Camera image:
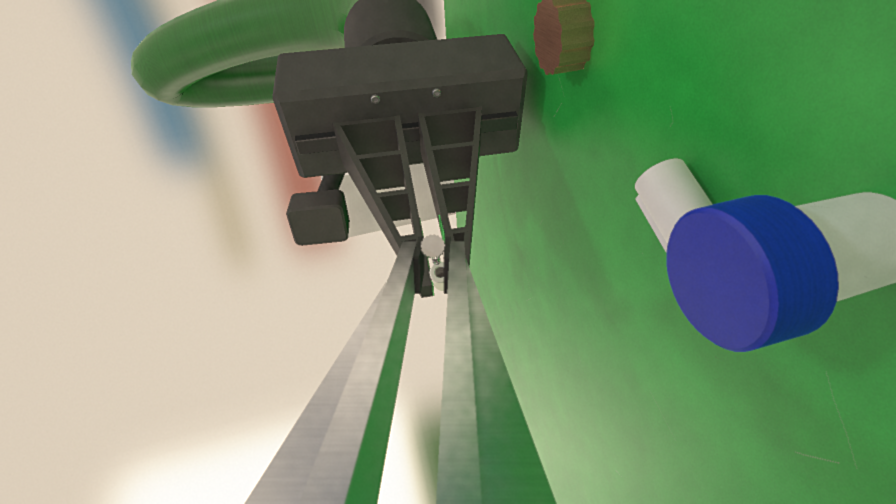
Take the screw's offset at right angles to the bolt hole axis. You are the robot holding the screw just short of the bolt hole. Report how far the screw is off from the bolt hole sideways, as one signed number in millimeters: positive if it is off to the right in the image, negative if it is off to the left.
-1 mm
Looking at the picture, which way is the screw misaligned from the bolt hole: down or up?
Up
